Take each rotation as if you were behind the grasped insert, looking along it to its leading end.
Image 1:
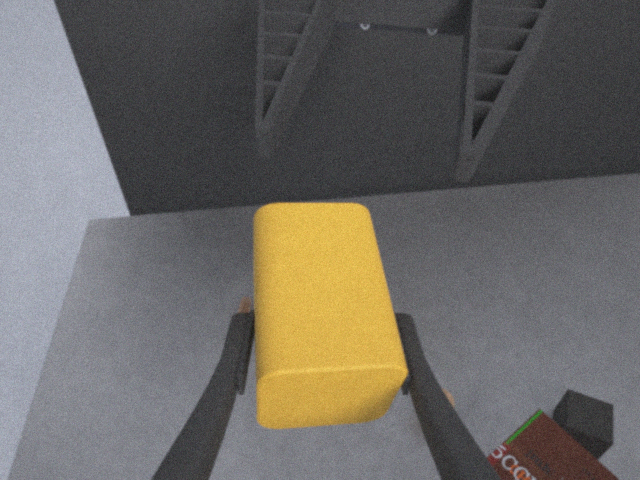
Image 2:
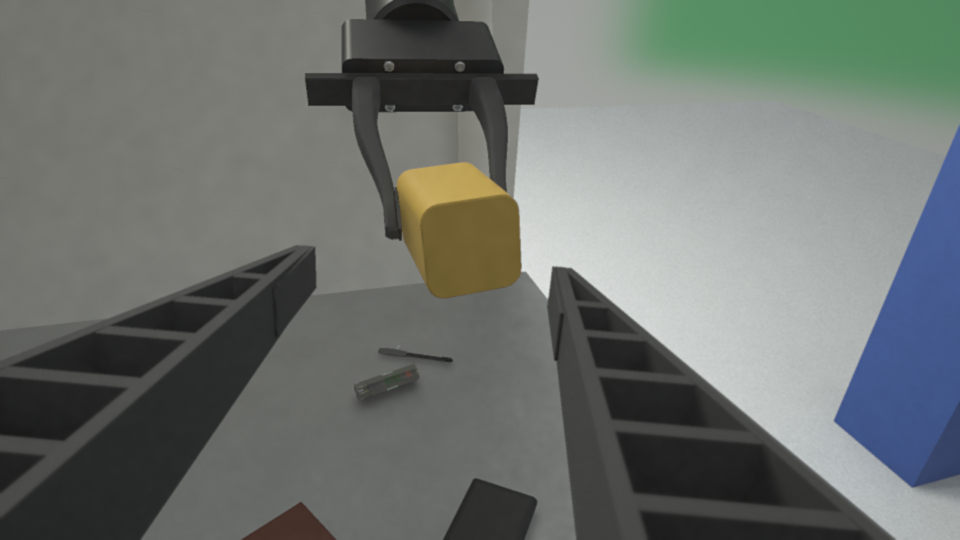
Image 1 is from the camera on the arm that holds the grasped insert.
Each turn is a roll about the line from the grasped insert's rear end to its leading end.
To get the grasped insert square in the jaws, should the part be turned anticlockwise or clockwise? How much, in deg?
anticlockwise, 5.1°
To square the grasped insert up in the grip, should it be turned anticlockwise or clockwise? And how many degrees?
anticlockwise, 5.1°
